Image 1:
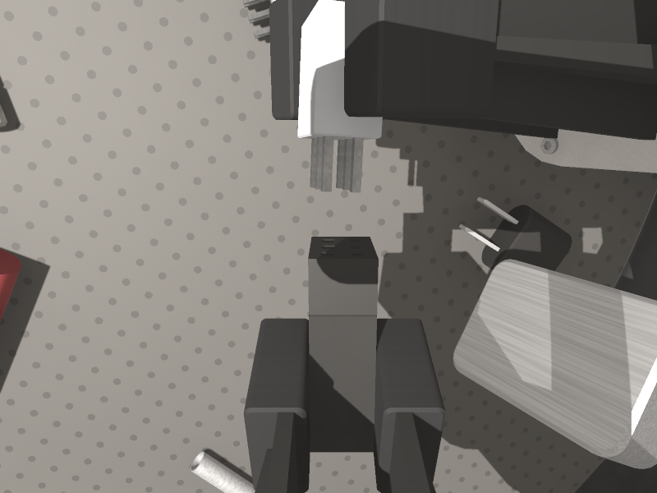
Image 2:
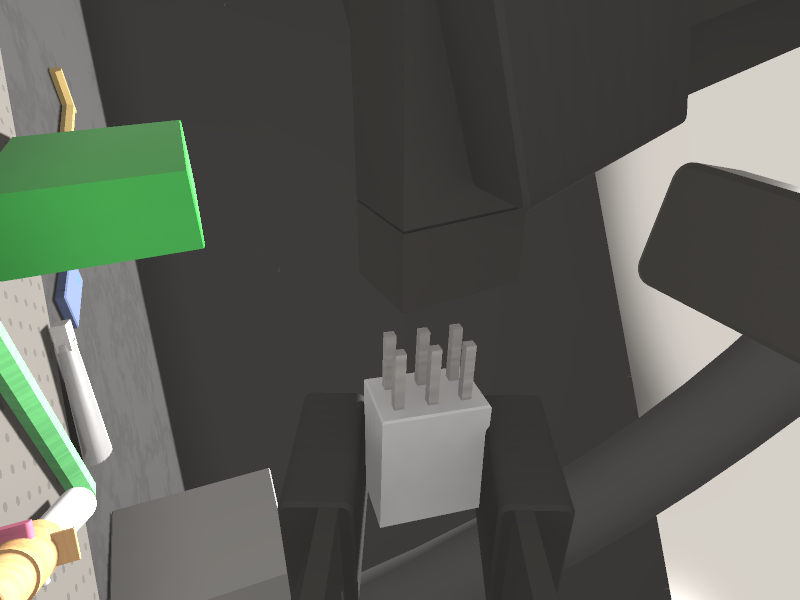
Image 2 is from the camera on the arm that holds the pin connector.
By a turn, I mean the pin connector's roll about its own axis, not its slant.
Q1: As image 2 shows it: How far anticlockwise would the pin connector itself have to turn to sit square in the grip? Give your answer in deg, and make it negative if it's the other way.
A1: -17
